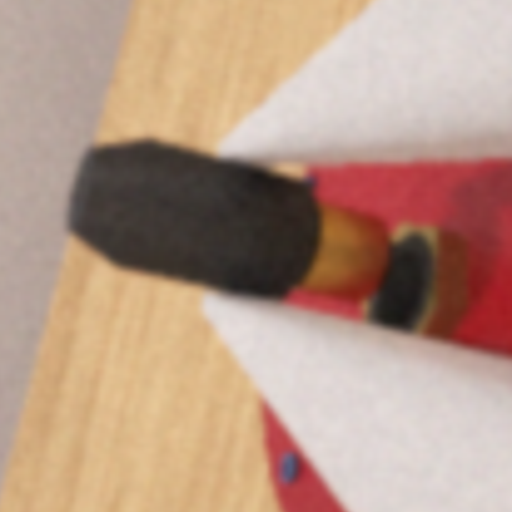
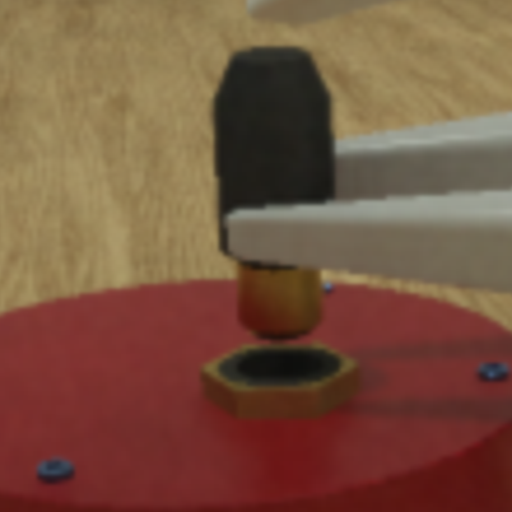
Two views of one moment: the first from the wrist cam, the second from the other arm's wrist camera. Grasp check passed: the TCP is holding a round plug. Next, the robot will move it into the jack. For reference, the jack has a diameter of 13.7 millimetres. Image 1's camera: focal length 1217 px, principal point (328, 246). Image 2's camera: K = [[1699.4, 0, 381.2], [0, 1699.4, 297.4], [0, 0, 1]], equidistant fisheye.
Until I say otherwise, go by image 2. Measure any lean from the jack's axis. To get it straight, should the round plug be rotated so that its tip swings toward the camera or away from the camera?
Toward the camera

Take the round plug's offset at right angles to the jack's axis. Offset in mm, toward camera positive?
-3.7 mm
